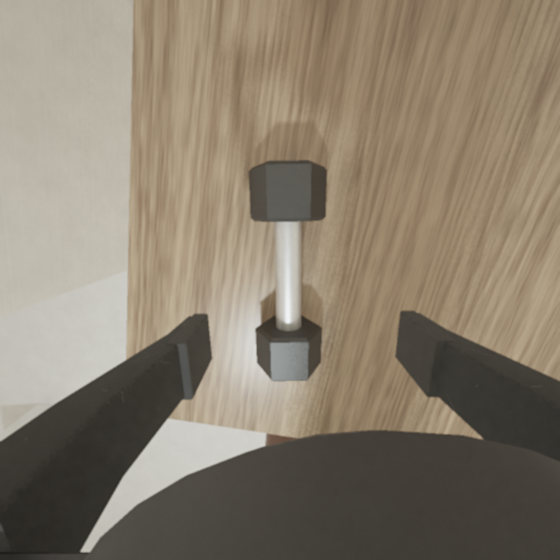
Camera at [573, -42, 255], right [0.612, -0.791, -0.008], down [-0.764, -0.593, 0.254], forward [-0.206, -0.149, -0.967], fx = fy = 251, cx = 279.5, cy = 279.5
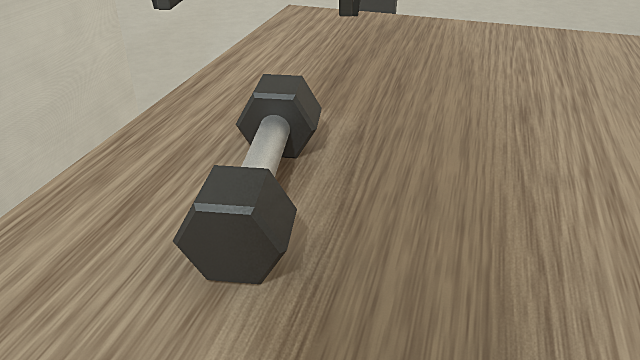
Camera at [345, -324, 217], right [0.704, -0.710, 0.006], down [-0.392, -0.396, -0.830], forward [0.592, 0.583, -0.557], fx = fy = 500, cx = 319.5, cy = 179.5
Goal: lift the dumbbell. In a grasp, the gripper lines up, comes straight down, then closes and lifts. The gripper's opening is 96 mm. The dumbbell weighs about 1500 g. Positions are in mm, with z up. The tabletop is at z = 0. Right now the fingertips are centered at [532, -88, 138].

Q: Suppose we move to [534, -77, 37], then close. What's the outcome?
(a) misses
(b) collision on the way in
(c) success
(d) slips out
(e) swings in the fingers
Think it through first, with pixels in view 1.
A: Open fingertips: [232, 275] and [339, 274]
Their height above the table: 37 mm
Way in: clear.
The fingers overlap it by 3 mm from their tips.
They meet a corner or a slope.
That's too steep for friction to hold.
Answer: d
